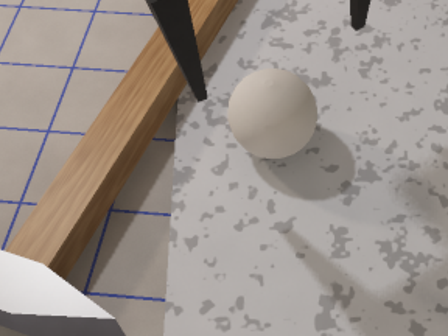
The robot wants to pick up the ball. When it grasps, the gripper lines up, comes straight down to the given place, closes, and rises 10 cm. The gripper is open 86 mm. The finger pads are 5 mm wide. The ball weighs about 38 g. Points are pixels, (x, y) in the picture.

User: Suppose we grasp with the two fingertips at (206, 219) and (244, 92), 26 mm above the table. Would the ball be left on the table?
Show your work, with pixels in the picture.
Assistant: Way in: a finger hits the ball at (245, 77).
Answer: Yes.
